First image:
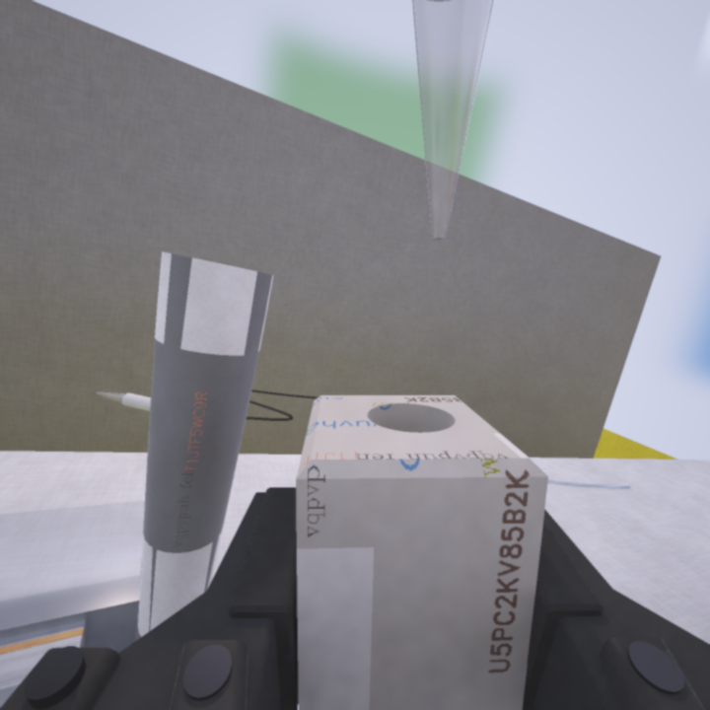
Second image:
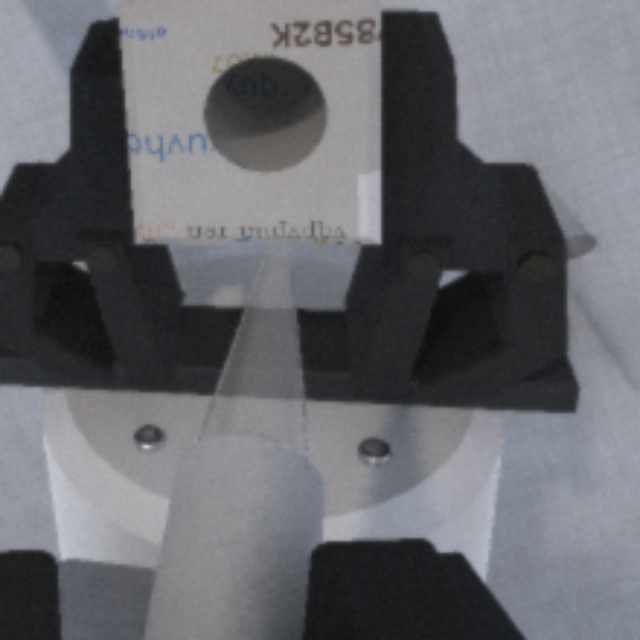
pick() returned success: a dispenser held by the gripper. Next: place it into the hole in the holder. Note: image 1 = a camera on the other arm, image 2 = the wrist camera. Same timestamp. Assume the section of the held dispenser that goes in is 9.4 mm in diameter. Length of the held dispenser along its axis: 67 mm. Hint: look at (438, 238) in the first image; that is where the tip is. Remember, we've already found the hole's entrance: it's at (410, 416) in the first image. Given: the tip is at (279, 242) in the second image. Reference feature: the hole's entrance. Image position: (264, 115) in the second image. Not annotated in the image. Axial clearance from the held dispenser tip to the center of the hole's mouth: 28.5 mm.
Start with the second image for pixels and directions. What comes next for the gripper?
Tilt the dispenser's tail end 3° right and 19° toward the camera, pivoting on its tip. Move the dispenser 2 mm left and 5 mm toward the camera. Then guide it straight in.
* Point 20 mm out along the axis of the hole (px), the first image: (415, 297)
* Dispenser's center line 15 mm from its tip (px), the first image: (446, 114)
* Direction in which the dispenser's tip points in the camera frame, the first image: [0.05, 0.88, 0.46]
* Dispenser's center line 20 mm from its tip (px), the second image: (259, 401)
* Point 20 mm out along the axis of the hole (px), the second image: (260, 168)
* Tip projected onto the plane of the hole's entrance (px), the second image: (282, 151)
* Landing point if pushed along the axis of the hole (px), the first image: (428, 426)
